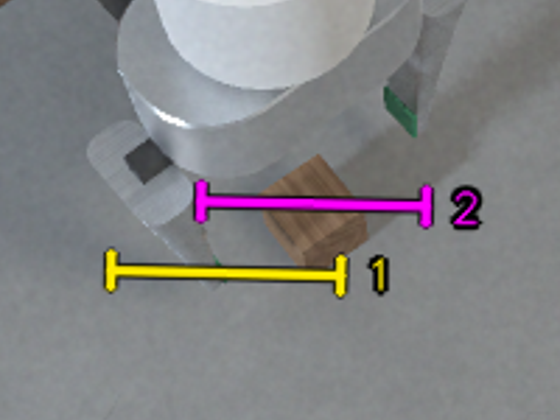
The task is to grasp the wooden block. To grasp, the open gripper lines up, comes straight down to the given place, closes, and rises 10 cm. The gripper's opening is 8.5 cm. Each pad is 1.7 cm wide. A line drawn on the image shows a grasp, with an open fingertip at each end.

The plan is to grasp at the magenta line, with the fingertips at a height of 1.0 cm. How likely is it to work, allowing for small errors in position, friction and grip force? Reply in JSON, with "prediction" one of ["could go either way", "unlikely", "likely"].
{"prediction": "likely"}
